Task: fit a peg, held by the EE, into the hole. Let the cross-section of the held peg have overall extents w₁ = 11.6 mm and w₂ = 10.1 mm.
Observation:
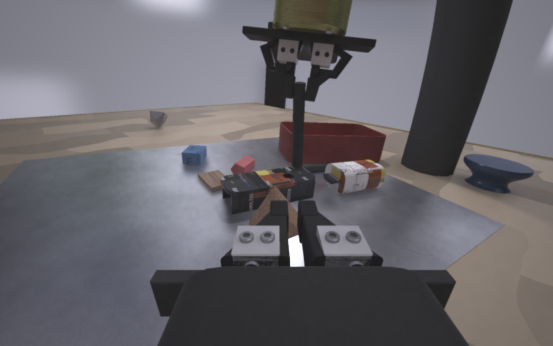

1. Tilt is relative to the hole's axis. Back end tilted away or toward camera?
toward
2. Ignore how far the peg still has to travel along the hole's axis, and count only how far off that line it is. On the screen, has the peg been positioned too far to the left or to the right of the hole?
It has been positioned too far to the right.
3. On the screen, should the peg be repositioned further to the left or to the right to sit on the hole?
It should be repositioned further to the left.
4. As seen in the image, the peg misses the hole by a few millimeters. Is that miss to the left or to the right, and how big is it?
To the right, 9 mm
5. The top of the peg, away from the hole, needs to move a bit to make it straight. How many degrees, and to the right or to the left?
4° to the right
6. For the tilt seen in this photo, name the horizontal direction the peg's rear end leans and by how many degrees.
Left, 4°
